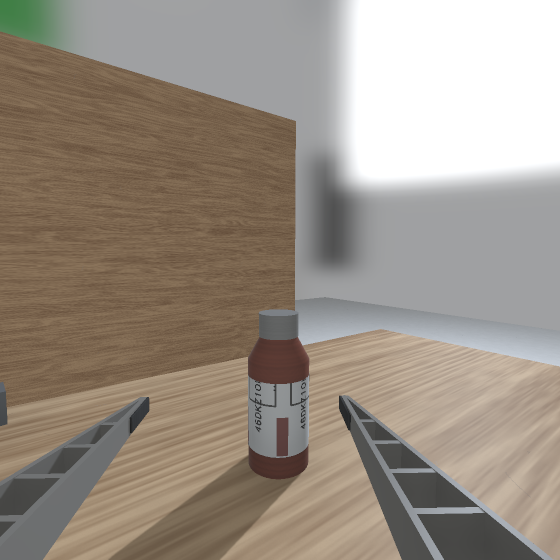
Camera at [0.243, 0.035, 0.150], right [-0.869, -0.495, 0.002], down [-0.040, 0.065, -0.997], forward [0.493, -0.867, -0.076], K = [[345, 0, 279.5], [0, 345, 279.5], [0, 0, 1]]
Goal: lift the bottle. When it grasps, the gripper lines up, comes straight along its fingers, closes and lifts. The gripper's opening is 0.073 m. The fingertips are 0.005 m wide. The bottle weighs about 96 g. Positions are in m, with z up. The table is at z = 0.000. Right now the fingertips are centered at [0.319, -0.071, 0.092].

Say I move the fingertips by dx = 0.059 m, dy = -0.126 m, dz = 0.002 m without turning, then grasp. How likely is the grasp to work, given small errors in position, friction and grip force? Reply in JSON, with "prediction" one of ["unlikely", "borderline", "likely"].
{"prediction": "likely"}

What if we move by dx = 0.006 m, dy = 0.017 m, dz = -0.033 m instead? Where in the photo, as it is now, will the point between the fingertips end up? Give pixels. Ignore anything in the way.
[202, 505]

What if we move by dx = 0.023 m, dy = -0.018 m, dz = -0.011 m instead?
[227, 401]

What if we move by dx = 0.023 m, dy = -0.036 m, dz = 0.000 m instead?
[248, 366]

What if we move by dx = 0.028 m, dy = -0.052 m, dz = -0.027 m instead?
[258, 404]

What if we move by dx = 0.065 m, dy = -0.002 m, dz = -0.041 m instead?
[141, 452]

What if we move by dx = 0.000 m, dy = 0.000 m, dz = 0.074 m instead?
[243, 208]

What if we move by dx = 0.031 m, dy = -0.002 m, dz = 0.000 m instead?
[190, 385]

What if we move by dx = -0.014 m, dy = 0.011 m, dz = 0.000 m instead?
[259, 424]
